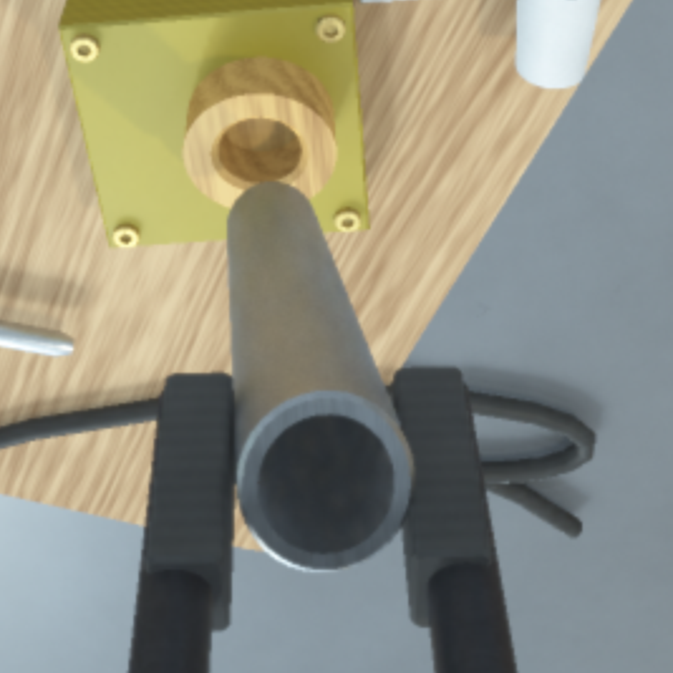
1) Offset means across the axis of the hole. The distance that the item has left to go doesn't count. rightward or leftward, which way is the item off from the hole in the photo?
rightward
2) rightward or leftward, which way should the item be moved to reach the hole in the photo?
leftward
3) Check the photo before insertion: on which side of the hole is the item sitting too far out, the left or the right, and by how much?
The right, 3.0 mm
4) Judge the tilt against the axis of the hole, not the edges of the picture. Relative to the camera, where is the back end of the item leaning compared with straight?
Toward the camera
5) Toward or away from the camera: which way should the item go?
Away from the camera
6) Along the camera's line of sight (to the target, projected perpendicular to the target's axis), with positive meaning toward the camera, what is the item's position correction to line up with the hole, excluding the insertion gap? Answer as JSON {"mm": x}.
{"mm": -2.0}
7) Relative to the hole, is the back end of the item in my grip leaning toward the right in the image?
Yes
